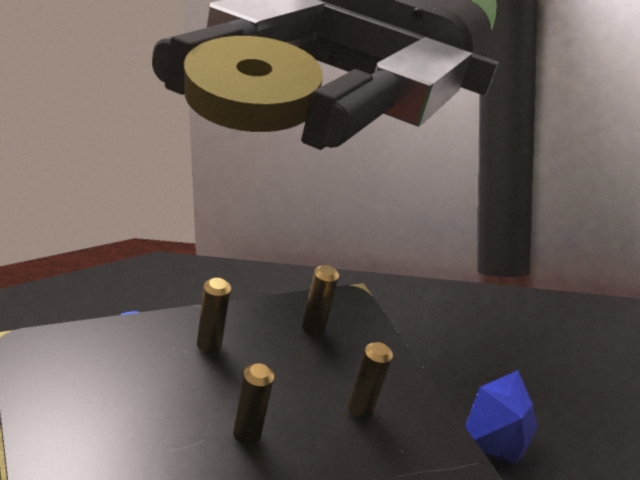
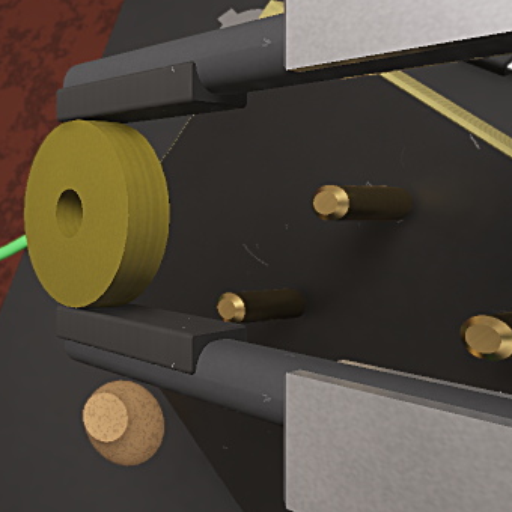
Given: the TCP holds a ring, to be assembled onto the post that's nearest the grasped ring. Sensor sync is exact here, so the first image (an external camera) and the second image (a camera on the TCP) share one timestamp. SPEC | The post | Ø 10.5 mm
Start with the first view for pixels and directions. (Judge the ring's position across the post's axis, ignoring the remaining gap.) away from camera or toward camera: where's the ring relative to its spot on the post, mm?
toward camera, 2 mm

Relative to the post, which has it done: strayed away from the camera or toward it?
toward
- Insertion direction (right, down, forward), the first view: [-0.19, 0.81, 0.55]
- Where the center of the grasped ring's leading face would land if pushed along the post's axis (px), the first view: [224, 286]

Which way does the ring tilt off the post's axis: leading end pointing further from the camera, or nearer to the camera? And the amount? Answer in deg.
Further, 6 degrees

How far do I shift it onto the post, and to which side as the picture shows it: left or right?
3 mm to the left

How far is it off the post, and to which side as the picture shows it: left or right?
3 mm to the right
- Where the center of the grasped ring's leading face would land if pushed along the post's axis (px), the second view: [324, 213]
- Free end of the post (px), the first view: [217, 283]
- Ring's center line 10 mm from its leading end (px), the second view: [69, 213]

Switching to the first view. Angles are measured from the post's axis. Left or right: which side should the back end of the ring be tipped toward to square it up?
Right

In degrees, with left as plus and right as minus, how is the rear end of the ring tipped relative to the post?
+4°
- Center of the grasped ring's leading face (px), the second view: [106, 213]
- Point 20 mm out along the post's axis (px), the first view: [223, 242]
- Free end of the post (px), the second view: [325, 202]
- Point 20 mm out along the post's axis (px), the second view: [279, 202]
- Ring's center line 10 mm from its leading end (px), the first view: [254, 68]
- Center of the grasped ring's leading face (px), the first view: [252, 95]

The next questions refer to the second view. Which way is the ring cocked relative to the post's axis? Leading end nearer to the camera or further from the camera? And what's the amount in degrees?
Nearer, 8 degrees
